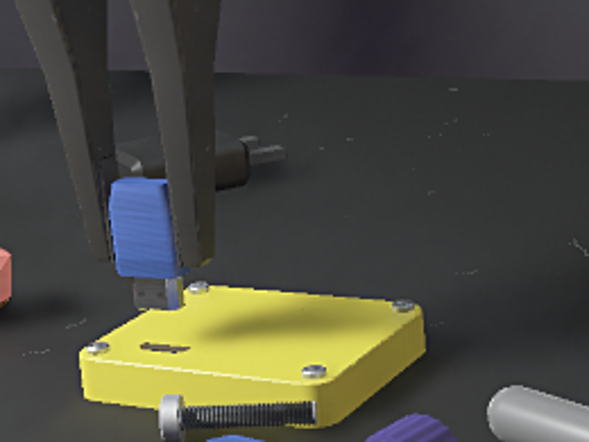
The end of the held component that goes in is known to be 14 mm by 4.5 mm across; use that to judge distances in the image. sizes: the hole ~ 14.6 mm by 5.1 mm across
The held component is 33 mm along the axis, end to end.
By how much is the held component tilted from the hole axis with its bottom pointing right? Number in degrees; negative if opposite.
1.2
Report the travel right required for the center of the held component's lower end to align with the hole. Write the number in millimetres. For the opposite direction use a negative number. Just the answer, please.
0
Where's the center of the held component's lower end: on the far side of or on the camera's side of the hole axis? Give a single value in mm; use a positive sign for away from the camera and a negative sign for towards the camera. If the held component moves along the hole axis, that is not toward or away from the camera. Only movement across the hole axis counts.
0
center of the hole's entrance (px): (163, 348)
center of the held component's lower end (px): (158, 307)
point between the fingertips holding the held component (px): (153, 261)
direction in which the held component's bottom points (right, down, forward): [0.12, 0.97, 0.19]
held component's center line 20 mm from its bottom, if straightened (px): (150, 232)
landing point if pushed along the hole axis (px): (162, 348)
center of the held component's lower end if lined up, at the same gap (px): (158, 307)
